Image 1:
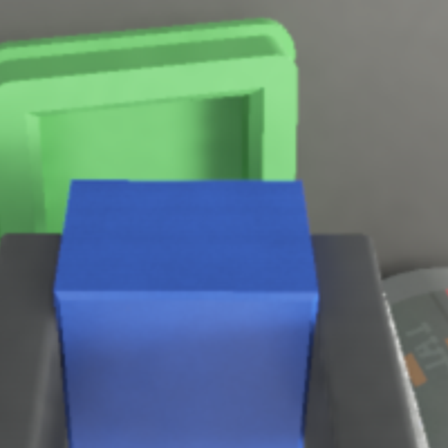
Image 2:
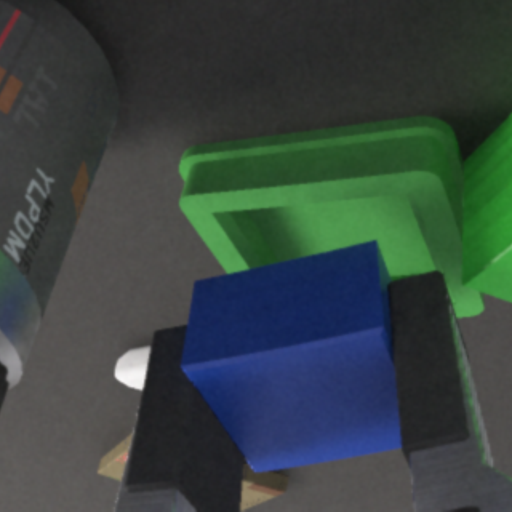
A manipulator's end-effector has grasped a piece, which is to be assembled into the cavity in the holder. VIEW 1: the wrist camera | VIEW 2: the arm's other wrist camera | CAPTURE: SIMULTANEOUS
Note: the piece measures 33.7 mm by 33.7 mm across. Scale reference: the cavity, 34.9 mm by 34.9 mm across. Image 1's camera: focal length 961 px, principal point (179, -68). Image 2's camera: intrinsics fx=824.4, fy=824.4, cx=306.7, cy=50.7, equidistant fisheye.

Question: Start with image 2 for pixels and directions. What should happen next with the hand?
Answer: Tilt the piece's back end 6° to the left and 14° away from the viewer, pivoting on its leading end. Move the piece 0.35 cm to the right. Then push it straight in.
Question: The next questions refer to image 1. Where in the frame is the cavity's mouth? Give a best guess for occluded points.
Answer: (150, 203)
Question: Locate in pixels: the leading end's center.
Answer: (186, 258)
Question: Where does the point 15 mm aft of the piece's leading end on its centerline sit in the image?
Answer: (185, 340)
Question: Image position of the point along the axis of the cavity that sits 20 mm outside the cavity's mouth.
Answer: (172, 280)
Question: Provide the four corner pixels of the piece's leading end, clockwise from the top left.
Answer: (76, 179), (295, 180), (284, 329), (87, 327)
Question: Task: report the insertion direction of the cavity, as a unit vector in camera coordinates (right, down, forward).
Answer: [-0.19, -0.30, 0.93]
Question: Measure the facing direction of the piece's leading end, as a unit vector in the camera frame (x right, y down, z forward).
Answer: [0.01, -0.48, 0.88]
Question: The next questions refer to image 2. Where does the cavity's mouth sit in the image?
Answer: (339, 262)
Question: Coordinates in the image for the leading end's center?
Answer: (312, 319)
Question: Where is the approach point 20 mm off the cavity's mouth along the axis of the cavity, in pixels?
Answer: (327, 351)
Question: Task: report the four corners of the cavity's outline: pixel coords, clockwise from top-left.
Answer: (224, 218), (404, 200), (444, 300), (287, 310)
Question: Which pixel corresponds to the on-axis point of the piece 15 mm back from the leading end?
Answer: (312, 381)
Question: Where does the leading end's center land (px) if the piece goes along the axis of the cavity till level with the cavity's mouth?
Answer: (321, 260)
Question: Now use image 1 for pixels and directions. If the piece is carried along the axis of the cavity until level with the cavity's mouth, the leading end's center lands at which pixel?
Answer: (170, 207)
